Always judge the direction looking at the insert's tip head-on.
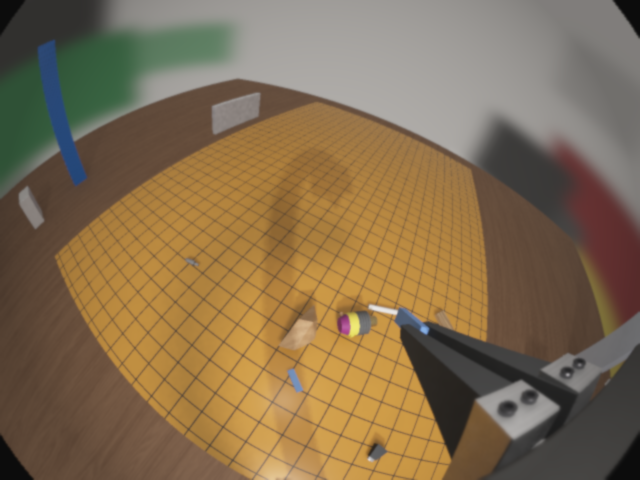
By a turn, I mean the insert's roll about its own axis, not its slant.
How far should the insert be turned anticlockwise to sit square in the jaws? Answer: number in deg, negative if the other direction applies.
-18.3
